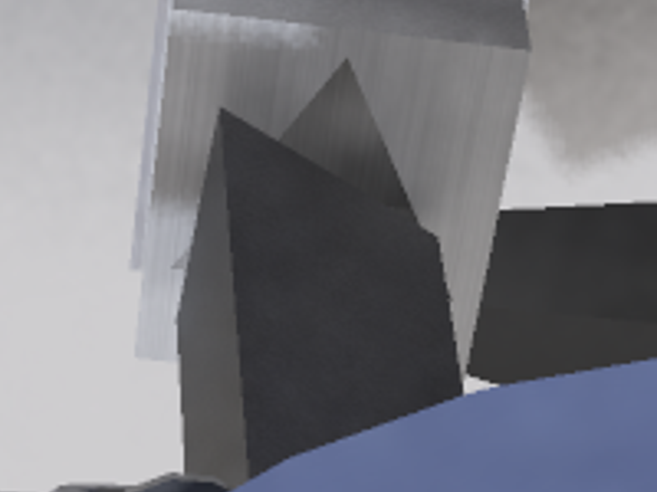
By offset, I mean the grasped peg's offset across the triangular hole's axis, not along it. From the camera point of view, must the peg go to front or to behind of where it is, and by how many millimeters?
To behind, 0.8 mm
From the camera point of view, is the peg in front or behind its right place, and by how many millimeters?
In front, 0.8 mm
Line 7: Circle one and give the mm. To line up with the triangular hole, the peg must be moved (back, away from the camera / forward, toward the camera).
Back, away from the camera, 0.8 mm
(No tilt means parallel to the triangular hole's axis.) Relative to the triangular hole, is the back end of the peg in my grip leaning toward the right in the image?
Yes
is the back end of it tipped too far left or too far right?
right
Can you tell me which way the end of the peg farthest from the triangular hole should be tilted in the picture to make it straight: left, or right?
Left
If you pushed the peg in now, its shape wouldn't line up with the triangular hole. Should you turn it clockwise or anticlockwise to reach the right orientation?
Turn it clockwise.
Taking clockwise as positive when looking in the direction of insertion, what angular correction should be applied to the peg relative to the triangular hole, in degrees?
27°
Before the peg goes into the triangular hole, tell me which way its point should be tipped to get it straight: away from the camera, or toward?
Away
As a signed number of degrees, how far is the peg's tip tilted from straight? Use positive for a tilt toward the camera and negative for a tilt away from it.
+15°
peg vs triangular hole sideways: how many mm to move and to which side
3.5 mm, right
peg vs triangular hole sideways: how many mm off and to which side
3.5 mm, left
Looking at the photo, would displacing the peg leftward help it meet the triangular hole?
No
